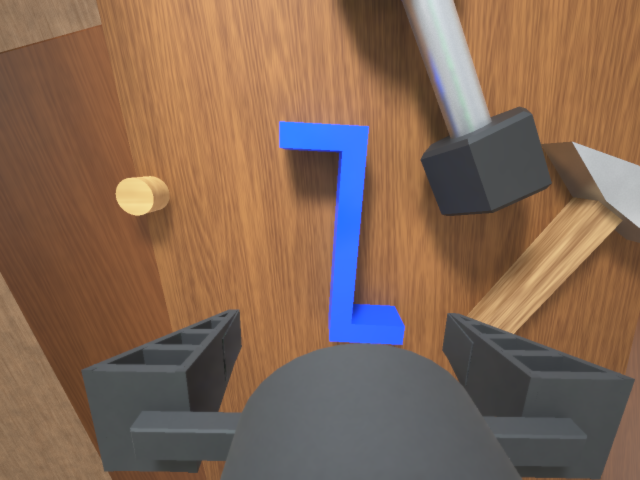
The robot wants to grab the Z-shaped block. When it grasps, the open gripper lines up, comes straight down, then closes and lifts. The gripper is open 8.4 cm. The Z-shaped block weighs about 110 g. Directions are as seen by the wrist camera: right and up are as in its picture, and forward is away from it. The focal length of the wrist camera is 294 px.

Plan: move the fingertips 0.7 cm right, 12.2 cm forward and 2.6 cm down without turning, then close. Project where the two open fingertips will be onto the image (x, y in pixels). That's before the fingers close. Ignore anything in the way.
(288, 315) and (390, 317)

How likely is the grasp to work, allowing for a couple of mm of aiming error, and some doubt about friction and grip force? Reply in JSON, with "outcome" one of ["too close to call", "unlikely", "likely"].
{"outcome": "unlikely"}
